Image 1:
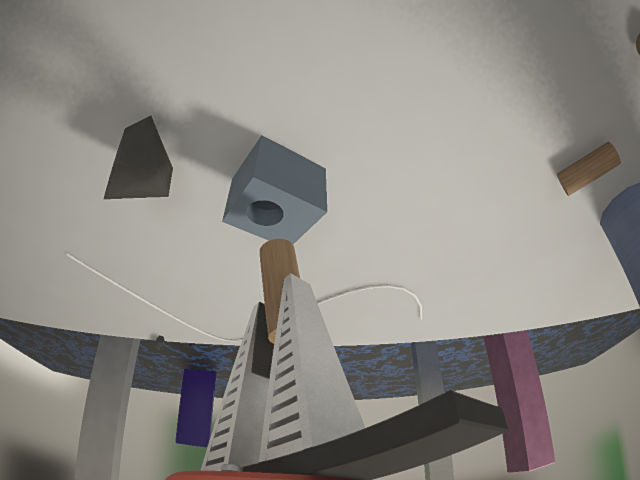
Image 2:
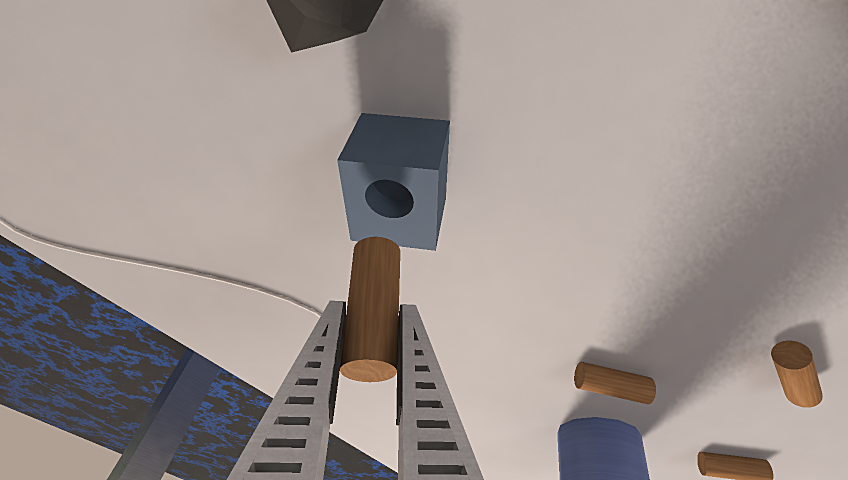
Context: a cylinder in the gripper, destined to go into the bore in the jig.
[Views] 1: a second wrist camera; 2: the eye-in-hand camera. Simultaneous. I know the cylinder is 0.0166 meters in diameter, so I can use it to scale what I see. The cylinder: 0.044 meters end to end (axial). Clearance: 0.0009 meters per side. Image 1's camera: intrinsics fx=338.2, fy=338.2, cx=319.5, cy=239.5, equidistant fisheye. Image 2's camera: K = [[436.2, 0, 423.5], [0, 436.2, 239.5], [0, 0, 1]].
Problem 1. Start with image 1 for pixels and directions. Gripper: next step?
Swing the cylinder's back end 9° left and 7° away from the camera, pivoting on its tip. Shift the cylinder 0.0076 m left and 0.0045 m towards the camera. Then guide it straight in.

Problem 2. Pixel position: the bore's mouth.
[264, 213]

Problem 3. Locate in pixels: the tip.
[277, 251]

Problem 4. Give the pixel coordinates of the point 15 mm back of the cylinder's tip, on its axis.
[280, 276]

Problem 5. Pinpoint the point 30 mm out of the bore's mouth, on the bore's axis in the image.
[258, 265]

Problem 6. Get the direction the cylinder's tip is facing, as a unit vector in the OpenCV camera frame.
[-0.19, -0.72, 0.67]

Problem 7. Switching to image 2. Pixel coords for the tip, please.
[377, 251]

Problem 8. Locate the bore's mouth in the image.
[389, 199]

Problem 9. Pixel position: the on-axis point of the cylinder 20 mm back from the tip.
[373, 300]

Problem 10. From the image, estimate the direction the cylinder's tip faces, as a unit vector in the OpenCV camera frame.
[-0.01, -0.78, 0.63]

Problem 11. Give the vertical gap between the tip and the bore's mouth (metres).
0.0184 m

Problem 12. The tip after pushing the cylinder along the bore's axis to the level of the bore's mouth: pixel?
[388, 216]

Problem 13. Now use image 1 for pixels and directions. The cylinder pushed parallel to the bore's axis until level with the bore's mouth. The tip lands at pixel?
[279, 221]

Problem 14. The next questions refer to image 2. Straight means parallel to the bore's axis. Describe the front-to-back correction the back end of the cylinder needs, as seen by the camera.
Leaning toward the camera

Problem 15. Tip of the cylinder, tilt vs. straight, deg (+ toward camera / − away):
2°
